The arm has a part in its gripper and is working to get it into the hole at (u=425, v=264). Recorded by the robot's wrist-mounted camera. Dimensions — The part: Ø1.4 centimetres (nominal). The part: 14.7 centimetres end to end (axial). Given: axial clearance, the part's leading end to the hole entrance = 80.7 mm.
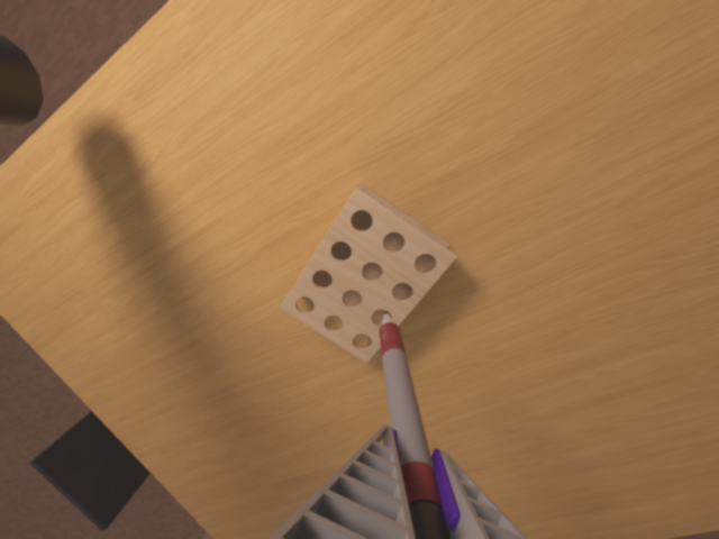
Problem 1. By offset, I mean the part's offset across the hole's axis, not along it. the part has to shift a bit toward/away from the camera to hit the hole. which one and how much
toward, 5.8 mm
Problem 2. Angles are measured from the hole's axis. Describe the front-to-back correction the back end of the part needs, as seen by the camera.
Leaning toward the camera
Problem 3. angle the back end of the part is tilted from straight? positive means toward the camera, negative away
-1.7°
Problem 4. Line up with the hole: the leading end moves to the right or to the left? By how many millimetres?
35.7 mm right
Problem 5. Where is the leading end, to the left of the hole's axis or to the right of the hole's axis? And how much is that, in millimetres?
35.7 mm left
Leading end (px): [385, 312]
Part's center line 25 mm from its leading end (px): [389, 331]
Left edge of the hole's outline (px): [414, 265]
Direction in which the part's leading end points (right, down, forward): [0.01, -0.34, 0.94]
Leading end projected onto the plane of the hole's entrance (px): [388, 272]
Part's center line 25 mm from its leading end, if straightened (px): [384, 330]
